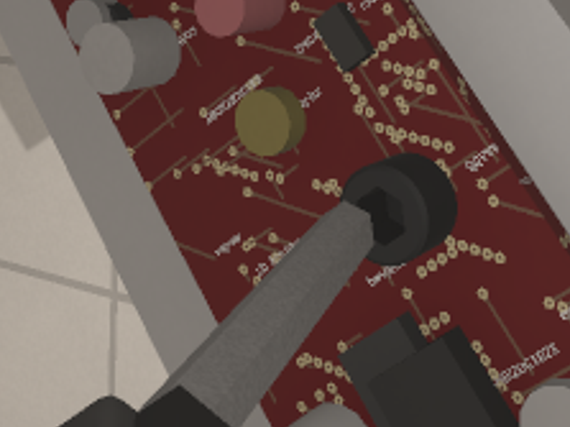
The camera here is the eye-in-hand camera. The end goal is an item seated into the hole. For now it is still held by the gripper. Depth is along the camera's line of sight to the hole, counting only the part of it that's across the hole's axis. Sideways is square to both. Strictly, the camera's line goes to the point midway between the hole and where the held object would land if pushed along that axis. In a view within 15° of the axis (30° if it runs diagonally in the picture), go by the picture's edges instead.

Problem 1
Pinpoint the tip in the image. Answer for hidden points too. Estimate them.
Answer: (348, 229)
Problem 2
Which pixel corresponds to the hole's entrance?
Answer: (380, 216)
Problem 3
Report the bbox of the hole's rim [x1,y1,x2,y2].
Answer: [357, 187, 404, 244]
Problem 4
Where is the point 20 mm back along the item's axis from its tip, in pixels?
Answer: (277, 314)
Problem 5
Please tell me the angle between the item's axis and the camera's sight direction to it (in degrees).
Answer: 20
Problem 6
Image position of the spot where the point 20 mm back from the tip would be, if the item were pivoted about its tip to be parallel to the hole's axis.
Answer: (205, 296)
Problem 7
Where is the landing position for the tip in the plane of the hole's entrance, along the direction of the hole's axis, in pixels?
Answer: (389, 209)
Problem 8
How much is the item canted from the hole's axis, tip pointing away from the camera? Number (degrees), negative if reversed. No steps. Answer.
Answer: 13
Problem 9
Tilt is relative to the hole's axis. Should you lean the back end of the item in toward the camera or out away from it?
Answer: away
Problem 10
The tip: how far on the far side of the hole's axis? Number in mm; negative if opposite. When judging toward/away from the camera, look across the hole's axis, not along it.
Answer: -1
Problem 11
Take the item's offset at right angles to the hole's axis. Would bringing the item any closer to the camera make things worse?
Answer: Yes
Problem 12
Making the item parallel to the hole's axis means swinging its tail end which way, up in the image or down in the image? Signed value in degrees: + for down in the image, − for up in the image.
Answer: -8
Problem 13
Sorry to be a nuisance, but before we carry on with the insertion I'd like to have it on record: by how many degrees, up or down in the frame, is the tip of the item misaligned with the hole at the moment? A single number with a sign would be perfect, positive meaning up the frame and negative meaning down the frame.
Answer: +8°
